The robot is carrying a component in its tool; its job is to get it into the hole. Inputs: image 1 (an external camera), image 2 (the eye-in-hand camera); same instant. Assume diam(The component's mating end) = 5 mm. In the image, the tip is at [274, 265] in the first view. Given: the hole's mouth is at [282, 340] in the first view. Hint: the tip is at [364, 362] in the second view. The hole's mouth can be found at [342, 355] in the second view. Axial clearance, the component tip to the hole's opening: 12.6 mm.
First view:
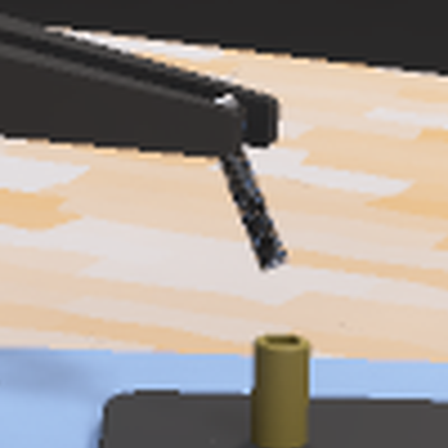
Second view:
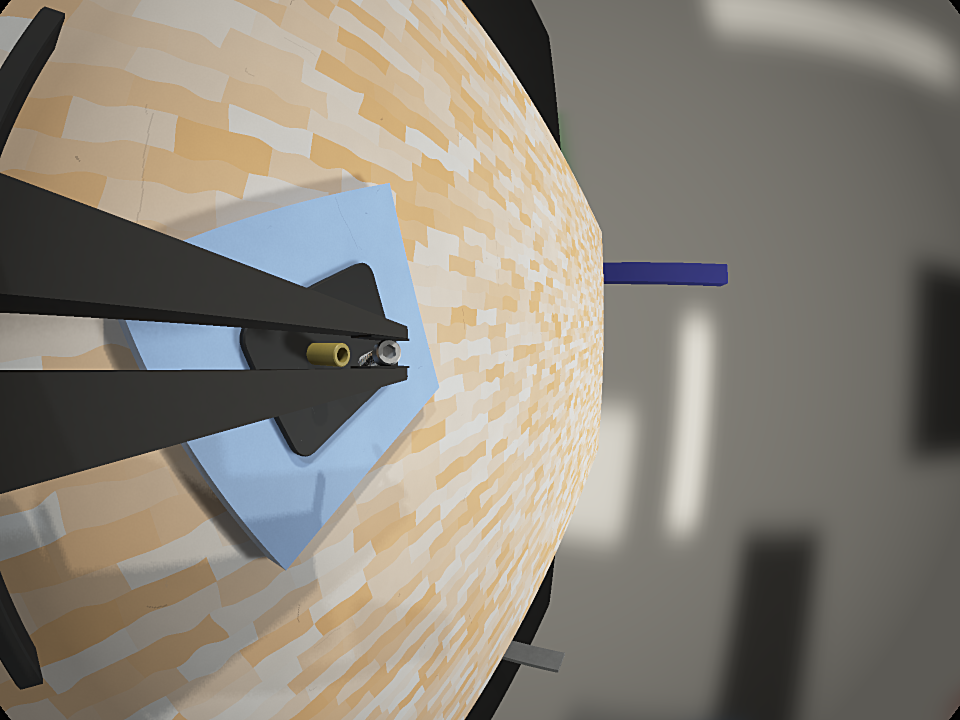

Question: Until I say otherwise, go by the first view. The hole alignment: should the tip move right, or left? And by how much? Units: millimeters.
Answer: 1.7 mm right

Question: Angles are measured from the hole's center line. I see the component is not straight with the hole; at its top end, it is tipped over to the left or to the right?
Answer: It is tipped to the left.

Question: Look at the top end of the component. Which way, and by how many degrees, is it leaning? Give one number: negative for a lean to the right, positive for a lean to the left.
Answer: +24°

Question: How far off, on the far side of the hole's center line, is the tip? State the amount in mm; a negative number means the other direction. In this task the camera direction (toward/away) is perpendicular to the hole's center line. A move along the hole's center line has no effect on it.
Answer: -1.5

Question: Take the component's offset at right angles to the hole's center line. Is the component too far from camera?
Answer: No

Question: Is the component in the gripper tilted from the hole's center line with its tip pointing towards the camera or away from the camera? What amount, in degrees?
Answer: 24° towards

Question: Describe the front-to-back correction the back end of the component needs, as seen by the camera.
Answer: Leaning toward the camera
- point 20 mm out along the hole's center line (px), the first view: [287, 217]
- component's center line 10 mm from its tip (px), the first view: [251, 206]
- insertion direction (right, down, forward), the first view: [-0.03, 0.95, 0.31]
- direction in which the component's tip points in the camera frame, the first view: [0.36, 0.93, -0.10]
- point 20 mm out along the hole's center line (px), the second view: [382, 356]
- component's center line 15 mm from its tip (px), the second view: [377, 356]
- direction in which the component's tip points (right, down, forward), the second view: [-0.54, 0.12, 0.83]
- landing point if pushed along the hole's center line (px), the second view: [340, 360]
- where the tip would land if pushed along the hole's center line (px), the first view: [271, 342]

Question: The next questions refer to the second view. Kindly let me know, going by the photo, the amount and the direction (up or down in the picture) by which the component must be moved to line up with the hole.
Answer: Up, 2.2 mm
